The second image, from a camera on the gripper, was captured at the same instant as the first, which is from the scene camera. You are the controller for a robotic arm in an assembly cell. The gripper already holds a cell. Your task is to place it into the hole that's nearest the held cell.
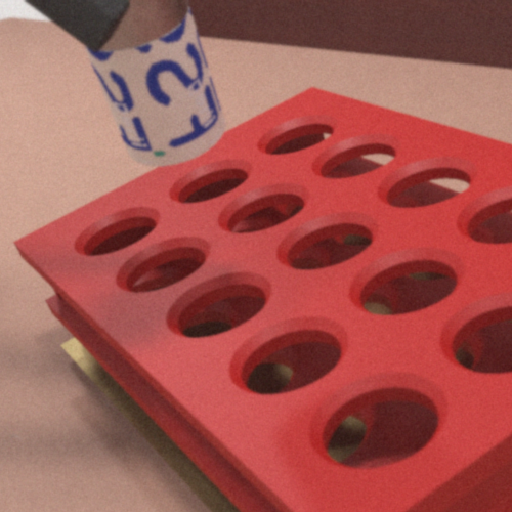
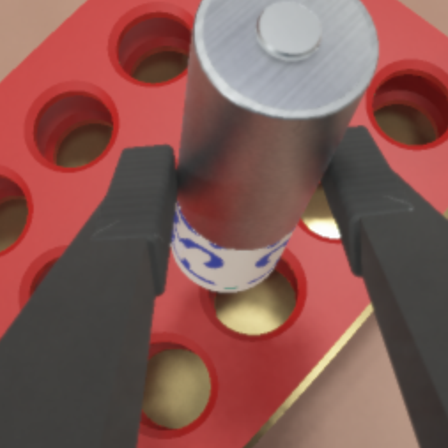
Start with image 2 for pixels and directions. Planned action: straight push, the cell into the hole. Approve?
No. Swing the cell's tail end 9 deg to the left and 6 deg toward the bottom of the picture, pivoting on its tip. Move the cell 4.2 mm to the right and 3.3 mm toward the bottom of the picture. Then slide it straight in.
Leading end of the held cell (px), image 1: [176, 137]
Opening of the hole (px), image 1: [218, 303]
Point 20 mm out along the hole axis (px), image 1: [187, 228]
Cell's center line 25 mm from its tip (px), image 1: [135, 23]
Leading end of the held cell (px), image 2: [226, 239]
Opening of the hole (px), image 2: [253, 288]
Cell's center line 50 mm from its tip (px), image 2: [262, 117]
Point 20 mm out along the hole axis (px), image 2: [250, 274]
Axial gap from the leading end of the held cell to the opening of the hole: 39.0 mm
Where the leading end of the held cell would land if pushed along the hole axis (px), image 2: [235, 274]
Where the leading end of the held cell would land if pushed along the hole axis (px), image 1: [237, 291]

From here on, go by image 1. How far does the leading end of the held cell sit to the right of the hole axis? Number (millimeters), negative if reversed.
5.0
